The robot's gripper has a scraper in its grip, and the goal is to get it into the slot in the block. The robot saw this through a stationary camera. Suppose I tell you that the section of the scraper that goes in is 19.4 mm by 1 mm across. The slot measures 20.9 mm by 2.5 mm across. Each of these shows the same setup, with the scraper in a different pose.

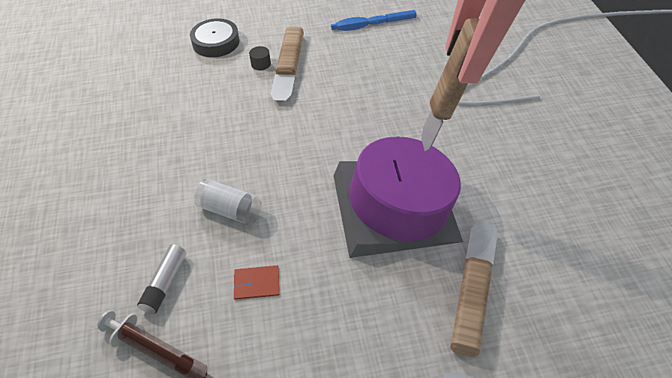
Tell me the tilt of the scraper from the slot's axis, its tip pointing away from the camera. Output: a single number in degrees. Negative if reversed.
7

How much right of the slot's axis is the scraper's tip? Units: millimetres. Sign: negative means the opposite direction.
10.7

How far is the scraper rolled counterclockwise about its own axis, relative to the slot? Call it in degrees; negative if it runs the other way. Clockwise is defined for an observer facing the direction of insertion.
0

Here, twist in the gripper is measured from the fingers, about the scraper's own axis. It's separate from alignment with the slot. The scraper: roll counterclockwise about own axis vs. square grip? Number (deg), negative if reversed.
0

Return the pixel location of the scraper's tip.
[423, 145]

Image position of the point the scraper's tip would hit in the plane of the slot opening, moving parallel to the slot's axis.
[413, 169]

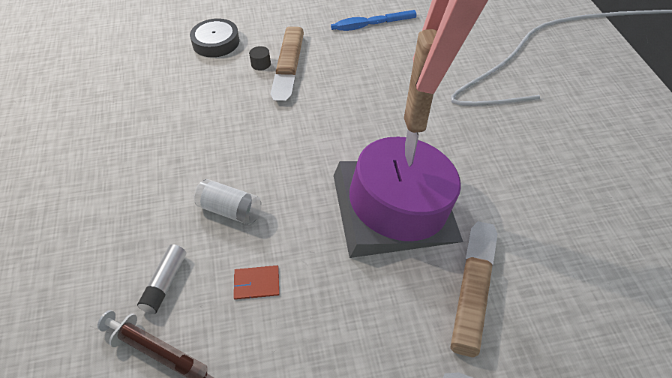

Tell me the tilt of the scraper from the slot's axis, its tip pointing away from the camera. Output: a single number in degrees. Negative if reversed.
4

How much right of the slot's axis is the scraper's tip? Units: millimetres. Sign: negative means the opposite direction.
4.2

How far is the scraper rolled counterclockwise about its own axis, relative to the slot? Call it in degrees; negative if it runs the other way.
1

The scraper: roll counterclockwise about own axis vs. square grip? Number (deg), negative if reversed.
10

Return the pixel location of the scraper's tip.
[407, 161]

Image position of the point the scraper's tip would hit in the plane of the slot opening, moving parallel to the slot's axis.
[403, 170]

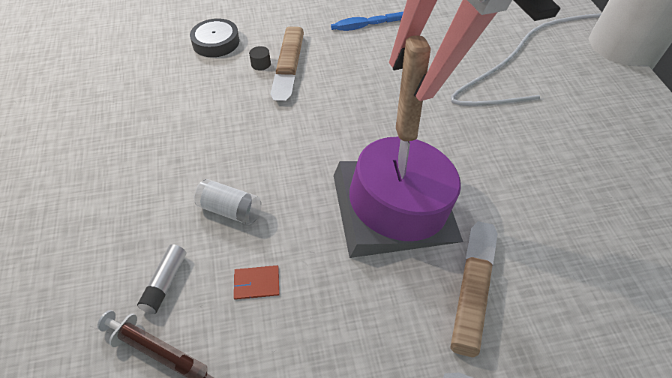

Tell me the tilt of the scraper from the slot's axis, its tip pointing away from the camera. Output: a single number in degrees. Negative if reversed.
-2

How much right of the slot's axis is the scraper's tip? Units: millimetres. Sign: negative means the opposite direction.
2.8

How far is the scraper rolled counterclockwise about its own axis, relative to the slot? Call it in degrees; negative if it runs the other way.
-1

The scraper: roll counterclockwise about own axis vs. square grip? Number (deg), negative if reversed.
-24

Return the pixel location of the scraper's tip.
[400, 174]

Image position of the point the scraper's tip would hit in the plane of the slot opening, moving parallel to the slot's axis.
[400, 175]

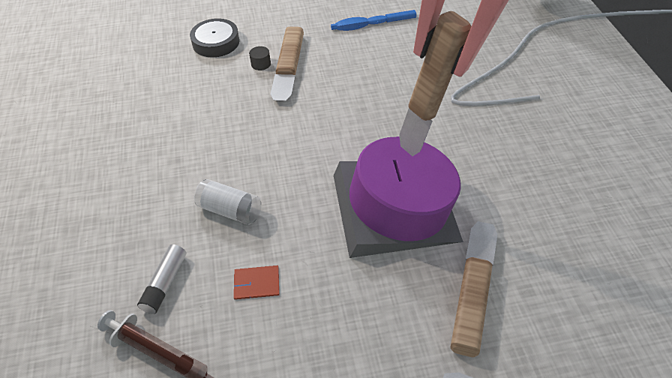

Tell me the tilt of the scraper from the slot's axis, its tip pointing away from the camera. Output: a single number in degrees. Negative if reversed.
1

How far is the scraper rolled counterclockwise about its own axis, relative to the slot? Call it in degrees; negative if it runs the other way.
34

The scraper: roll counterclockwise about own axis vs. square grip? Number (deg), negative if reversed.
-14

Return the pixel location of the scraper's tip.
[406, 151]

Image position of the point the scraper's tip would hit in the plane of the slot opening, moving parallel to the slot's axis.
[397, 176]

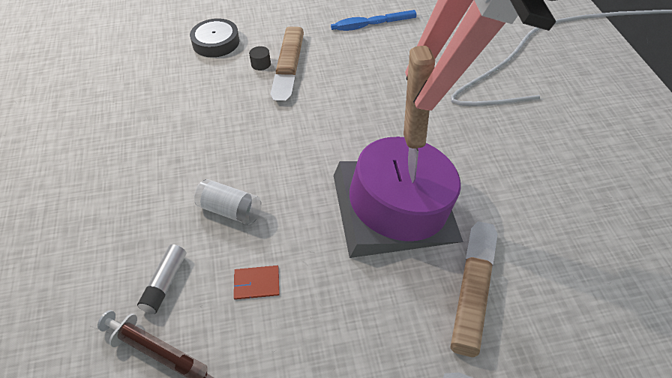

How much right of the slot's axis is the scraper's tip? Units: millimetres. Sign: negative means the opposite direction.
10.6

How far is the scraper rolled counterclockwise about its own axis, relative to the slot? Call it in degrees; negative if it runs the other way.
0

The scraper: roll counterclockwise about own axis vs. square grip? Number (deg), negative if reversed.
1

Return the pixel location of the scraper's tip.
[410, 177]

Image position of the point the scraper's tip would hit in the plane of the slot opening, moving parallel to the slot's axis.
[409, 180]

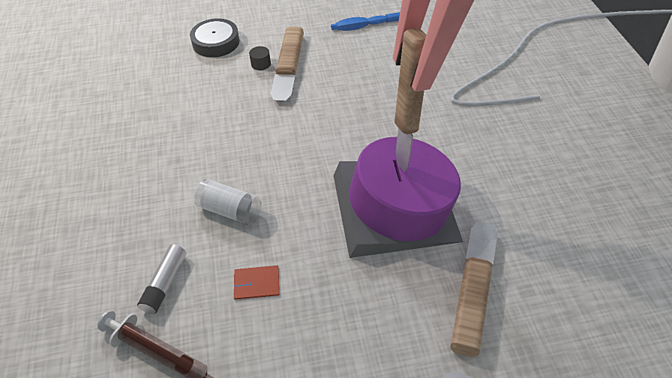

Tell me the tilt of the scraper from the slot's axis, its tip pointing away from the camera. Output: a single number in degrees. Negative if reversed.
-3

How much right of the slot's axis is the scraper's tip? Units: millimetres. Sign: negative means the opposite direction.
1.5

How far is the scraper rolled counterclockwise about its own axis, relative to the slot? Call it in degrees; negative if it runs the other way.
13

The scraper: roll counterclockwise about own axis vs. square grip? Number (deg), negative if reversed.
0

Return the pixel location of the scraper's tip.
[401, 167]

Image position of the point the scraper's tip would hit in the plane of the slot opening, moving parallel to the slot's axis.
[400, 170]

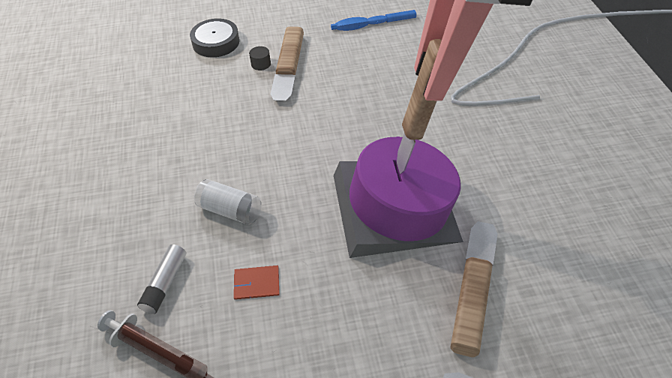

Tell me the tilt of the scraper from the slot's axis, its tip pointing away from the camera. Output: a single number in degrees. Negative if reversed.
0

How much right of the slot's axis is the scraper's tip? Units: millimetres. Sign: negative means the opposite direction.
0.0

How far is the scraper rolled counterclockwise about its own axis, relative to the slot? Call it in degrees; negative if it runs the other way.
0

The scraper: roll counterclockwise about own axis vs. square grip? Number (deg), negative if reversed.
0

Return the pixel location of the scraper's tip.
[398, 168]

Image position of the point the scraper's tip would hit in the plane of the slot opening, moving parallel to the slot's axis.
[397, 170]

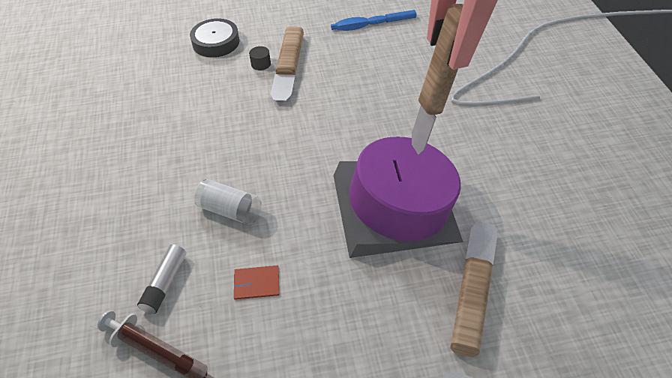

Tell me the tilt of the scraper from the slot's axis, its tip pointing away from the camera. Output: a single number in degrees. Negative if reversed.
-4

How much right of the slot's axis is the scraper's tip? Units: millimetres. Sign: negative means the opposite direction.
6.4

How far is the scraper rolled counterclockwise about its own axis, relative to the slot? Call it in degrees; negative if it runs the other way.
10

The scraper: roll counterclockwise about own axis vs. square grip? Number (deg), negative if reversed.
-4

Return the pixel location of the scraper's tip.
[415, 149]

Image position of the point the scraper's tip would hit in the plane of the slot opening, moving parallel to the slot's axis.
[406, 172]
